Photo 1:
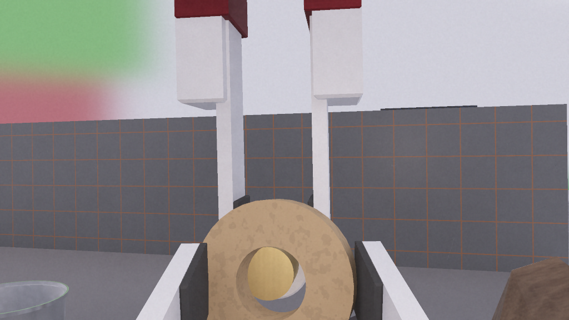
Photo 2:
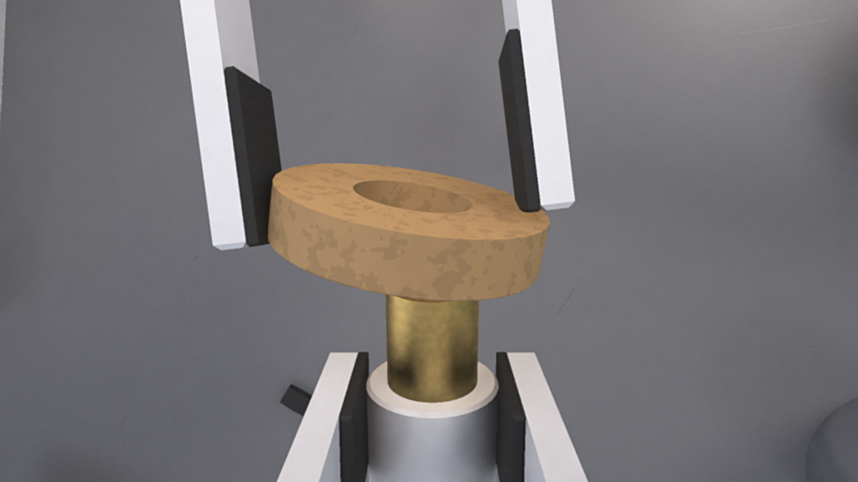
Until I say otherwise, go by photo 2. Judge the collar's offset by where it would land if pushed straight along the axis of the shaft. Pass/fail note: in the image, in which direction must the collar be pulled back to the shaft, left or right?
Right

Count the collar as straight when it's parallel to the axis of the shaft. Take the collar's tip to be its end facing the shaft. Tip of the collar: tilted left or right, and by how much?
Left by 9°

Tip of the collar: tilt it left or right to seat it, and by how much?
Right by 9°

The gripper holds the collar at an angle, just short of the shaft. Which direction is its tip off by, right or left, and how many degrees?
Left, 9 degrees
